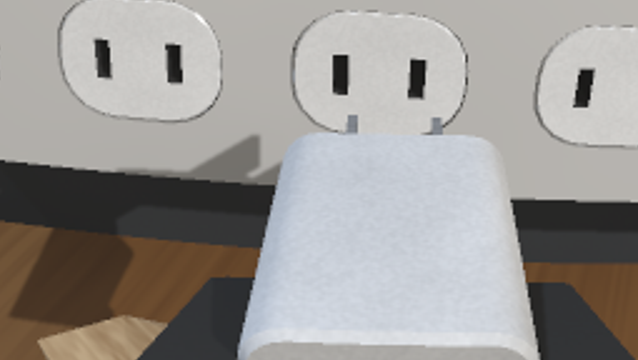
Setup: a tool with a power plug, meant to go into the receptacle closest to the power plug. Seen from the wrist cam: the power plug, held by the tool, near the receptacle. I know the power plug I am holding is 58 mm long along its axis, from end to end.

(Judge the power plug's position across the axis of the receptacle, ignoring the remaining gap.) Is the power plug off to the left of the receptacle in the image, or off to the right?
It's off to the right.
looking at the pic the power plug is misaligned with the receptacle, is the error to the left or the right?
to the right
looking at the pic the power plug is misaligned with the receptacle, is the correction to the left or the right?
to the left
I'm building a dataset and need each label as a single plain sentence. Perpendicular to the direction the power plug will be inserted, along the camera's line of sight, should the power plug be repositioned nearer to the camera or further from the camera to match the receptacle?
It should be repositioned nearer to the camera.
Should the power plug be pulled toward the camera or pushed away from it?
pulled
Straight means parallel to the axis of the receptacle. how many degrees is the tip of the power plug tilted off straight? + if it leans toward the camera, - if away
-3°
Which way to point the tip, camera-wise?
Toward the camera.
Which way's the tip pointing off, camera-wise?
Away from the camera.
